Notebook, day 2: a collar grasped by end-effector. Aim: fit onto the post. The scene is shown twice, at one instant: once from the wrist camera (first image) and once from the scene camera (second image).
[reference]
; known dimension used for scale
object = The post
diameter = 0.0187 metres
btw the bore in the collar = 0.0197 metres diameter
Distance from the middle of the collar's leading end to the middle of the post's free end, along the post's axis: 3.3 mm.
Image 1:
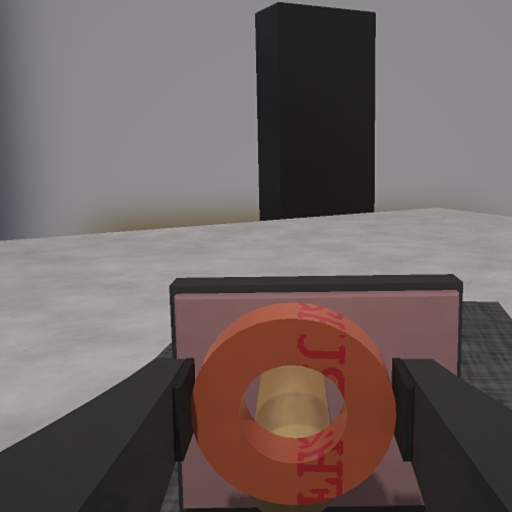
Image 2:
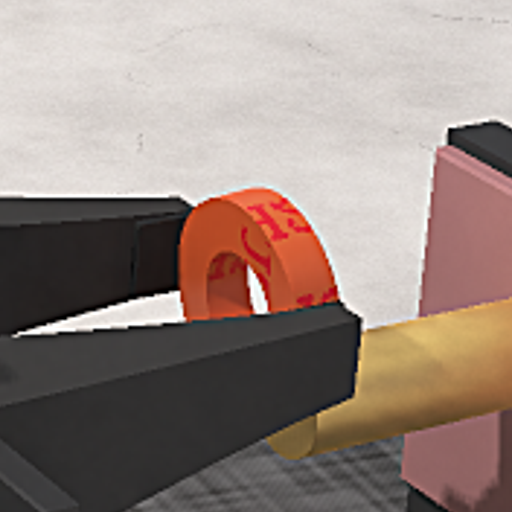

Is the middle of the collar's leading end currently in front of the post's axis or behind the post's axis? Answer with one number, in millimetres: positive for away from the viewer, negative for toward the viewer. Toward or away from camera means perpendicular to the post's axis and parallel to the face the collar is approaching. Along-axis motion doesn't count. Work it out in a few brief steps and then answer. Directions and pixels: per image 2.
Image 2: leading end at [281, 298], post at [284, 404]
Image 1: leading end at [294, 392], post at [292, 480]
Let g be the gap along the axis, d the offset away from image 2's camera, and s the offset downward in image 2
s ≈ -17.2 mm
In image 2 it looks -3.4 mm out along the axis: 0.83 g + 0.55 d + 0.01 s = -3.4
In image 1 it looks 0.4 mm across the axis (right is positive): -0.86 d + 0.51 s = 0.4
Solving: g = 3.2 mm, d = -10.7 mm
Final answer: -10.7
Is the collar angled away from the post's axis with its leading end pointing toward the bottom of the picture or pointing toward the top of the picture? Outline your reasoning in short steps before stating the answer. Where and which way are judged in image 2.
Leading end at [281, 298]
10 mm back along its center line: [229, 312]
If it were straight, that would be at [230, 308]
The difference has a component of 3.5 px toward the bottom of the picture
At about 6.18 px/mm, that's 3.5 / 6.18 = 0.6 mm
Its back end leans asin(0.6 / 10) = 3° that way, so its leading end points toward the top of the picture
Final answer: up
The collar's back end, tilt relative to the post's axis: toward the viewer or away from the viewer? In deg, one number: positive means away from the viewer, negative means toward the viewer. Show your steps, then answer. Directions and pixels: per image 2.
Leading end at [281, 298]
10 mm back along its center line: [229, 312]
If it were straight, that would be at [230, 308]
The difference has a component of 2.4 px away from the viewer
At about 3.34 px/mm, that's 2.4 / 3.34 = 0.7 mm
Its back end leans asin(0.7 / 10) = 4° that way, so its leading end points toward the viewer
Final answer: 4
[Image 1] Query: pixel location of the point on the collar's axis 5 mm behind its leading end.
[293, 405]
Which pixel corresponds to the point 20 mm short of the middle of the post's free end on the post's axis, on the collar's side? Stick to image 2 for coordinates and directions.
[184, 427]
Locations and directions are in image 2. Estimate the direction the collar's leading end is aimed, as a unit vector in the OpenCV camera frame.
[0.85, -0.20, 0.48]
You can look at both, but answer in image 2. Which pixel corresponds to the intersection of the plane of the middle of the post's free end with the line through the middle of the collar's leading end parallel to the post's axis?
[297, 294]
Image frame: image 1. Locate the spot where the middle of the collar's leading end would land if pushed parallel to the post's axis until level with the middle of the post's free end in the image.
[294, 386]
